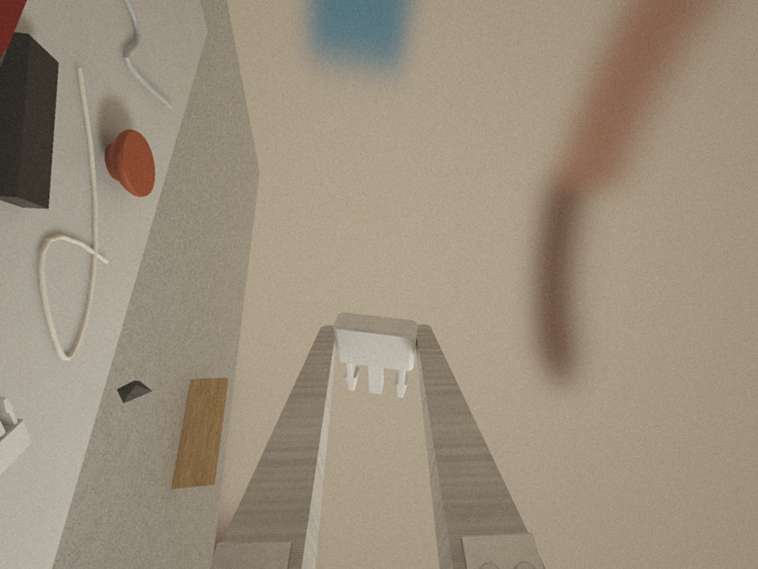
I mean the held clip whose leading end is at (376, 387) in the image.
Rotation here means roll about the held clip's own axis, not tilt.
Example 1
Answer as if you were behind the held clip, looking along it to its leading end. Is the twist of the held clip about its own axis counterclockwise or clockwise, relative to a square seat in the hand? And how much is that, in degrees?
clockwise, 10.4°
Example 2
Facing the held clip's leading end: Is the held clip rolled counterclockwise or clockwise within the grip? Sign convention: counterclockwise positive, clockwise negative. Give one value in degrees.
10.4
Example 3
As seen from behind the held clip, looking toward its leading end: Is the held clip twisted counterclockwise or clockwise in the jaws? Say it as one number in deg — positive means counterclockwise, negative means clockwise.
-10.4
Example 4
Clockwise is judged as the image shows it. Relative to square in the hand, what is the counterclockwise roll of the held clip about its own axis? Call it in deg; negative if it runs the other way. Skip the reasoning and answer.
-10.4
